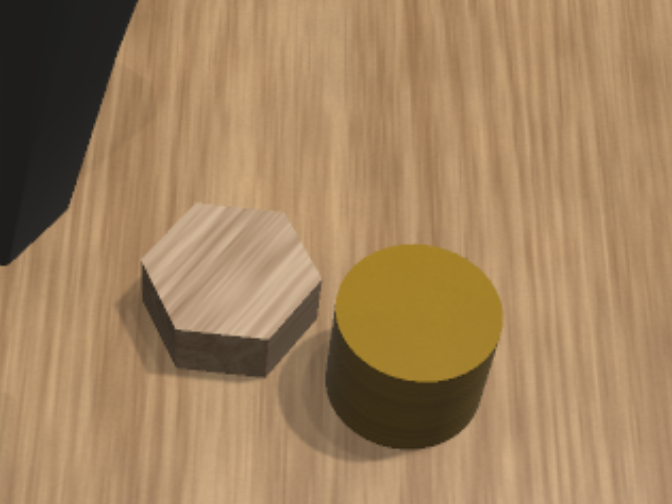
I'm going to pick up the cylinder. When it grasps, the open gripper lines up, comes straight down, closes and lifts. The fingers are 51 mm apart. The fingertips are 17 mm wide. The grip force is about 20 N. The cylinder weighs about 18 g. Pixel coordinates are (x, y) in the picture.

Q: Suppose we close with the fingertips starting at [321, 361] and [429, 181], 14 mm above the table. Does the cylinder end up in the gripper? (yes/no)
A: no
